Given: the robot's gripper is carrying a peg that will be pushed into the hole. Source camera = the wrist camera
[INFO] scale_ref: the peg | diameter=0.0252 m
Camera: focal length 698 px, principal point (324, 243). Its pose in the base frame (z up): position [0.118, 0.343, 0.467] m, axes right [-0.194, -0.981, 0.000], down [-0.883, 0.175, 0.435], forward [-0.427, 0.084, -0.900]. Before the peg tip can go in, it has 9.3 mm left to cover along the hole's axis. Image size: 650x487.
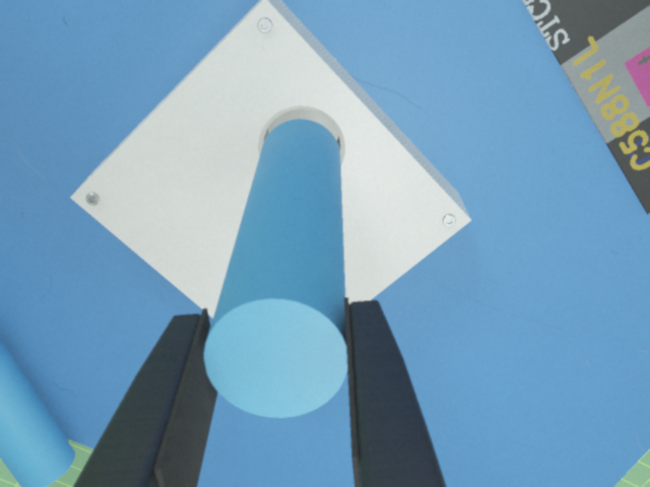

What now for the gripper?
It's lined up and straight, so push it straight in.
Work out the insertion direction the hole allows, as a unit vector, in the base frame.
[0.00, 0.00, -1.00]
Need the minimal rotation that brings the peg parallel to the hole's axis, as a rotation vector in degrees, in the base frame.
[0, 0, 0]
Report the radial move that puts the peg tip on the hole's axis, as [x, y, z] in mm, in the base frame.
[0.0, 0.0, 0.0]
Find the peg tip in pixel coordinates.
(300, 157)
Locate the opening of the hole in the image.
(301, 148)
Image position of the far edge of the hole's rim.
(298, 184)
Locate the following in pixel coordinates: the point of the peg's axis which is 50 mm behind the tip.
(293, 222)
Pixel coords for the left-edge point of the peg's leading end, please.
(261, 153)
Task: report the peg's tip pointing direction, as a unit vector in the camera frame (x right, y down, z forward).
[0.01, -0.44, 0.90]
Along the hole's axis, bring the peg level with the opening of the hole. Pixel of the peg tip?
(301, 148)
